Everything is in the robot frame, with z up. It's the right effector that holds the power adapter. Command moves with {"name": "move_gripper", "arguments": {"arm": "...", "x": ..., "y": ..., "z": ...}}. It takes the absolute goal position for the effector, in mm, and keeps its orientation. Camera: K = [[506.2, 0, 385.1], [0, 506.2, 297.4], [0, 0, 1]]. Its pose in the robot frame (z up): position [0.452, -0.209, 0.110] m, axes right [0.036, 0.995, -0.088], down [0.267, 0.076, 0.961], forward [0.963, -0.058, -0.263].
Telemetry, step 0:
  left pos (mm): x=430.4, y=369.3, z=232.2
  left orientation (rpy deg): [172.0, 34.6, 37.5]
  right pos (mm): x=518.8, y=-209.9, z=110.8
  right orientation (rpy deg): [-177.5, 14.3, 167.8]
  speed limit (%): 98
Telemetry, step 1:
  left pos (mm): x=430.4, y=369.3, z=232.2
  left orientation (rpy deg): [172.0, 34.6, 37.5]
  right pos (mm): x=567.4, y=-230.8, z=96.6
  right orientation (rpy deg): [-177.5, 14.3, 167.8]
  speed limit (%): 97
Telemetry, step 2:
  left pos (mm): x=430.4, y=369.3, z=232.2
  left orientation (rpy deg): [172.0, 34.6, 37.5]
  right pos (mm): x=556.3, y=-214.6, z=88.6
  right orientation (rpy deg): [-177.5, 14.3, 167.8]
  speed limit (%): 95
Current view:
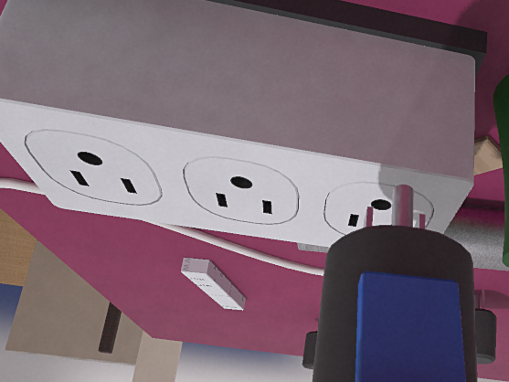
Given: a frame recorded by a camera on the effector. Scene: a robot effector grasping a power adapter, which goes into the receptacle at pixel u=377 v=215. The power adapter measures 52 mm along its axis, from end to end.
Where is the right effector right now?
x=556.3, y=-214.6, z=88.6

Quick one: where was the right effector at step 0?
x=518.8, y=-209.9, z=110.8

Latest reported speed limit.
95%

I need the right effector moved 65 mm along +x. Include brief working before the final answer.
Now at x=556.3, y=-214.6, z=88.6
Move by x=65.0, y=0.0, z=0.0
x: 556.3 + 65.0 = 621.3
y: -214.6 + 0.0 = -214.6
z: 88.6 + 0.0 = 88.6
Answer: {"name": "move_gripper", "arguments": {"arm": "right", "x": 621.3, "y": -214.6, "z": 88.6}}
